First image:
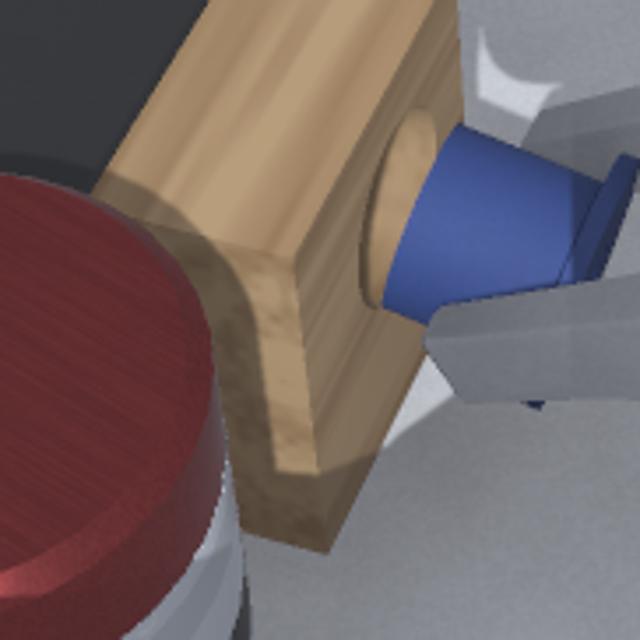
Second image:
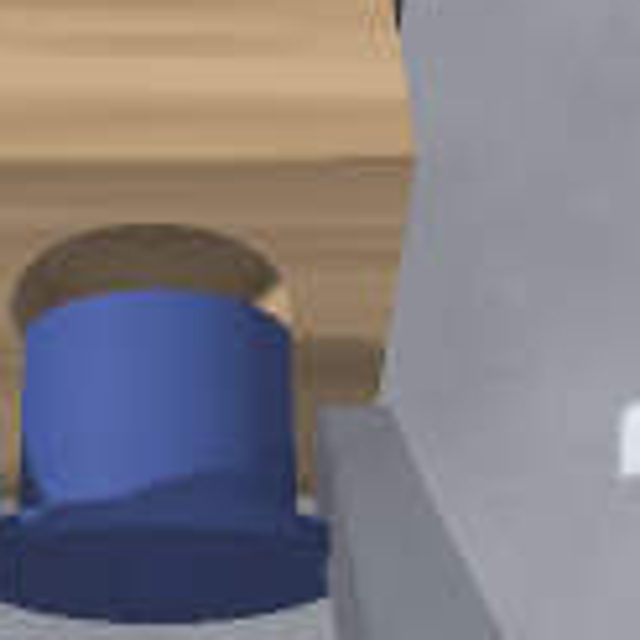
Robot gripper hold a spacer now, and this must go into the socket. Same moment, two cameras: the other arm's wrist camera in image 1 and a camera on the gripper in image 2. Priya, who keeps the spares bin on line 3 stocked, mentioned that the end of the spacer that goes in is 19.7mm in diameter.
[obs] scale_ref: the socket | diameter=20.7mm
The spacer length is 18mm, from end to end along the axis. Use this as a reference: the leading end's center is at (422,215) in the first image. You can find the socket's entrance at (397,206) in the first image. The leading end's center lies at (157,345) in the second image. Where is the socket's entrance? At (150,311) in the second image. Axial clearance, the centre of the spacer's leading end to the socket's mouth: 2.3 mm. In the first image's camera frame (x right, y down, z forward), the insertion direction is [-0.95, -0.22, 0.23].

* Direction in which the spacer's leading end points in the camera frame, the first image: [-0.92, -0.38, 0.07]
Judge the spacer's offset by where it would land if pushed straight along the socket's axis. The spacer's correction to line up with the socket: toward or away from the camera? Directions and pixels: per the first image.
Toward
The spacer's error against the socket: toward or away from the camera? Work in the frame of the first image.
Away
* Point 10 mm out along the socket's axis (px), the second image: (150,424)
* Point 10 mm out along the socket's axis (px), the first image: (493,230)
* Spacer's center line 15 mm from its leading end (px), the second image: (158,540)
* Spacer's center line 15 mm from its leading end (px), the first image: (562,273)
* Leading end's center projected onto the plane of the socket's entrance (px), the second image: (157,319)
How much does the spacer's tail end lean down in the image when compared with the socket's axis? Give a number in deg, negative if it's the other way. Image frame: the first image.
8
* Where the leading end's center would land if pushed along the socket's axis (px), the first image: (400,210)
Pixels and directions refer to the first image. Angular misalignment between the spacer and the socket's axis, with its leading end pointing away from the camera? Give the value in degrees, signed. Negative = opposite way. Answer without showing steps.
-10
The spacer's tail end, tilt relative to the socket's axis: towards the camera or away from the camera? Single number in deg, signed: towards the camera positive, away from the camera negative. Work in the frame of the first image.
-10
